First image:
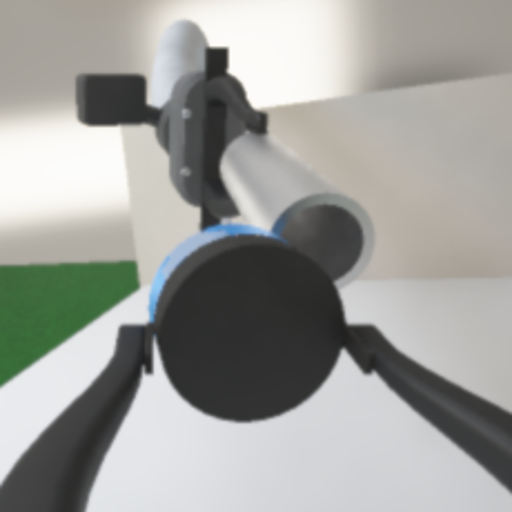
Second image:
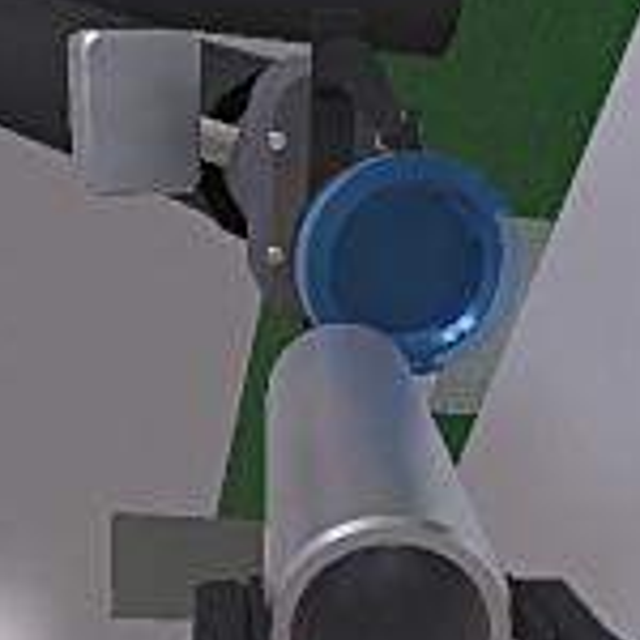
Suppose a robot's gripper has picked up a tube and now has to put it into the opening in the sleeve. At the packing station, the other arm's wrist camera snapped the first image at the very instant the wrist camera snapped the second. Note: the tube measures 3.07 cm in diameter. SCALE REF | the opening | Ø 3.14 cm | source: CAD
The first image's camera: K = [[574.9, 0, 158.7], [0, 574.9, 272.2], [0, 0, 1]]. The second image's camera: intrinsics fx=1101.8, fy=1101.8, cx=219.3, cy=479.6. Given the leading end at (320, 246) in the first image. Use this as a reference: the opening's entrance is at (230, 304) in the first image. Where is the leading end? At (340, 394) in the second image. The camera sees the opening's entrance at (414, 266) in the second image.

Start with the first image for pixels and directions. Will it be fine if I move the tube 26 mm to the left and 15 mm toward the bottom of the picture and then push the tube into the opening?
Not yet. Swing the tube's rear end 5.2° to the left and 6.9° toward the bottom of the picture, pivoting on its leading end. Then make that move, and slide it straight in.
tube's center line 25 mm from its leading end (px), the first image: (298, 219)
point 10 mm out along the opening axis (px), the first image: (222, 293)
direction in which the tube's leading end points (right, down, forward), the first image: [0.03, 0.39, -0.92]
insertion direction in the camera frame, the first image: [0.12, 0.27, -0.96]
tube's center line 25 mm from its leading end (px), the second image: (348, 432)
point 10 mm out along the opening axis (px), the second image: (426, 270)
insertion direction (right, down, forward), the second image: [-0.07, -0.27, 0.96]
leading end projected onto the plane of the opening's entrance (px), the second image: (338, 392)
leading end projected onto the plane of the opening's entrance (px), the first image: (324, 248)
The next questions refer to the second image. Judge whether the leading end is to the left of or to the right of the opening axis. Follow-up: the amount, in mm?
15 mm left
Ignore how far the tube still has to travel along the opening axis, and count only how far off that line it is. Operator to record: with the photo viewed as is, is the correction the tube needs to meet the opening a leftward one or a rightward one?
Rightward
